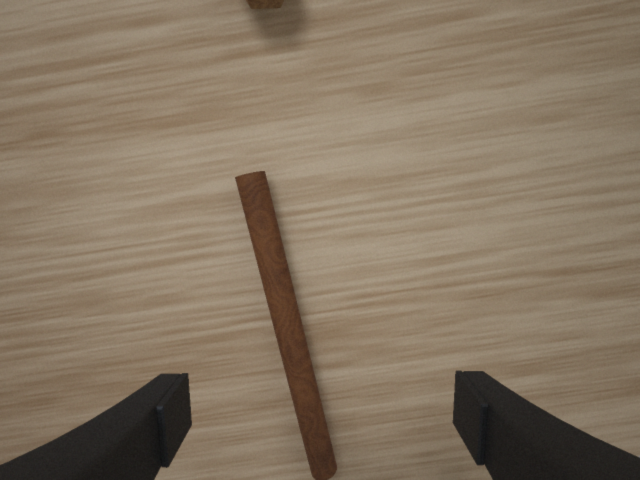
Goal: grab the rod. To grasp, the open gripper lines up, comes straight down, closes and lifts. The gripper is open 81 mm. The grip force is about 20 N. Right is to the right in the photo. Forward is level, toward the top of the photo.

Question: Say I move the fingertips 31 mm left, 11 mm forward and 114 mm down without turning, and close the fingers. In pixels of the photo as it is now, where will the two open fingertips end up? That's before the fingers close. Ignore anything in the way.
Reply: [210, 272] and [335, 271]

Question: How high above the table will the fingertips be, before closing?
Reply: 15 mm

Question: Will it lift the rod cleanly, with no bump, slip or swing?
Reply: No.
